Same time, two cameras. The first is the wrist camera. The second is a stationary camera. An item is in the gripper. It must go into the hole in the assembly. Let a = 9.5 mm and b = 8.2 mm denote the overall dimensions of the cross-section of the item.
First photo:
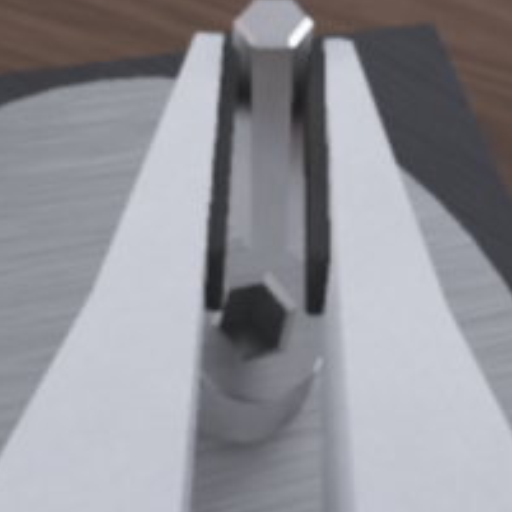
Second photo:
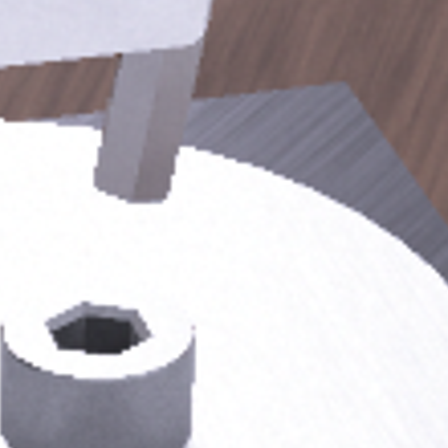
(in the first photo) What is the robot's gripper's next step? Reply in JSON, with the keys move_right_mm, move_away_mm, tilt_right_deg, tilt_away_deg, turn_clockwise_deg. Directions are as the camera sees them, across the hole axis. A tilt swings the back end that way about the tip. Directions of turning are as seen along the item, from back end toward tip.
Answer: {"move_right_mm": 1.6, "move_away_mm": -2.8, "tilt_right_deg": 11, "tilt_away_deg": -8, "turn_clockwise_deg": -16}

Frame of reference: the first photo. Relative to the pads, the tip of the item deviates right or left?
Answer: Right
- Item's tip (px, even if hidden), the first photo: (268, 227)
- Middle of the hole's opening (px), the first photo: (254, 314)
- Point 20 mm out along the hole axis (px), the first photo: (277, 238)
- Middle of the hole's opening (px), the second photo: (97, 329)
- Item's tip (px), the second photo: (129, 190)
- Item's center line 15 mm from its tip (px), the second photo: (157, 61)
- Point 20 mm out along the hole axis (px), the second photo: (102, 169)
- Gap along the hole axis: 16.9 mm
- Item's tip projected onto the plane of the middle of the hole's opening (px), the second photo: (125, 325)
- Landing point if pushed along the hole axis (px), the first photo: (250, 291)

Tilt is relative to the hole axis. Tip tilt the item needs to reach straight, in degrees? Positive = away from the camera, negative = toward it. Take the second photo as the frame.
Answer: +9°
